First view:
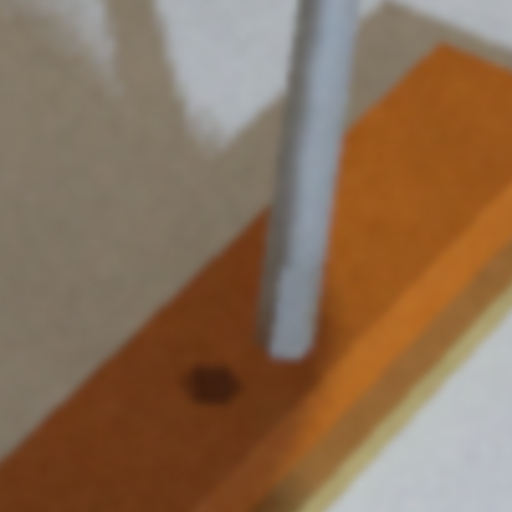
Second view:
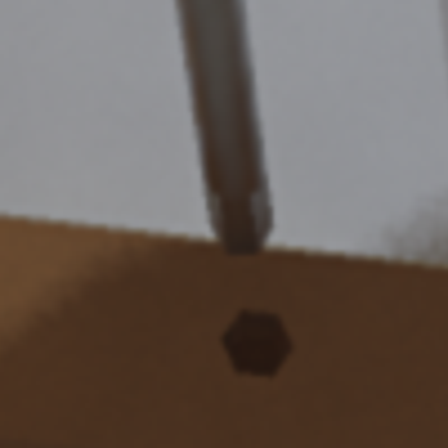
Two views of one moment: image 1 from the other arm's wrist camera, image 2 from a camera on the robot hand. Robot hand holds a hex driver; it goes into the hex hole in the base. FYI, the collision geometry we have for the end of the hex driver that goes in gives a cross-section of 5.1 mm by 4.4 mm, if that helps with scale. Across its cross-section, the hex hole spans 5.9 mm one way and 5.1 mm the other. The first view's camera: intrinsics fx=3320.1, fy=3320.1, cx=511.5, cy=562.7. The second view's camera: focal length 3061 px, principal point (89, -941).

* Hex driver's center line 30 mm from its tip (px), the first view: (322, 53)
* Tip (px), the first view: (282, 344)
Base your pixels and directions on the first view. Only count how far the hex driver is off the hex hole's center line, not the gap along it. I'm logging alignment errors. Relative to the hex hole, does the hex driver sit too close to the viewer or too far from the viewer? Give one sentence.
It sits too close to the viewer.
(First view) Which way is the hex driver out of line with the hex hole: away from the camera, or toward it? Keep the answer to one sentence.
It is out of line toward the camera.
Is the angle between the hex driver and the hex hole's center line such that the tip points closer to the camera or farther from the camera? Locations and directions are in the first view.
Closer
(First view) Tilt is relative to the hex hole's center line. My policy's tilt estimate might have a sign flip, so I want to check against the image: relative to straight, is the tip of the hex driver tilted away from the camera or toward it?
The tip is tilted toward the camera.
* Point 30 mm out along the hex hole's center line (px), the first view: (216, 115)
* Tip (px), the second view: (242, 229)
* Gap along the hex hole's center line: 6.5 mm
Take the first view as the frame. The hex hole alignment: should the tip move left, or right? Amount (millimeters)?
Left, 6.2 mm
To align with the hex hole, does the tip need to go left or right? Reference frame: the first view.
Left
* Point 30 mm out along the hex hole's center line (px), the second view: (271, 175)
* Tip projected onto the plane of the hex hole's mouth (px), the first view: (280, 399)
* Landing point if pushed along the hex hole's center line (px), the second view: (240, 264)
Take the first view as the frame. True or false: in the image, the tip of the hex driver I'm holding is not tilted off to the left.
False
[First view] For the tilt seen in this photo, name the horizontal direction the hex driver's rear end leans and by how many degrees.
Right, 4°
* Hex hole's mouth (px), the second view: (257, 343)
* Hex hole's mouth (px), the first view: (210, 384)
